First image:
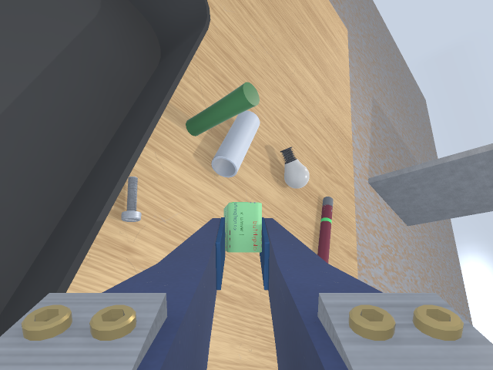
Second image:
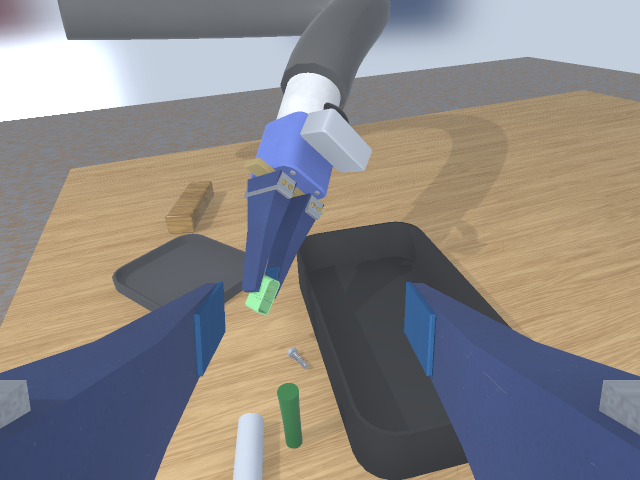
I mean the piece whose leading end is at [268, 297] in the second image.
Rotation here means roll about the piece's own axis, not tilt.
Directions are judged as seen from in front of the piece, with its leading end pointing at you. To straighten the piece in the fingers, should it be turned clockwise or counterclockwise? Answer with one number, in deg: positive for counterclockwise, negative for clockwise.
-7
